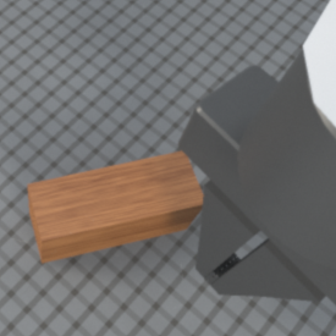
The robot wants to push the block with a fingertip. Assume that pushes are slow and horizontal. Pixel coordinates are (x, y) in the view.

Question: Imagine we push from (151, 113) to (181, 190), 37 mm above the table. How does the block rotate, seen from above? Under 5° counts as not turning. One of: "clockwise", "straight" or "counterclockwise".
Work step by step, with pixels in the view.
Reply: In the view, it goes mostly down.
The center of mass is at (111, 208). Projected to the push's height, it's at (114, 199).
The push's line passes right of the center of mass.
Pushing down, right of the center of mass, turns it clockwise.
Answer: clockwise
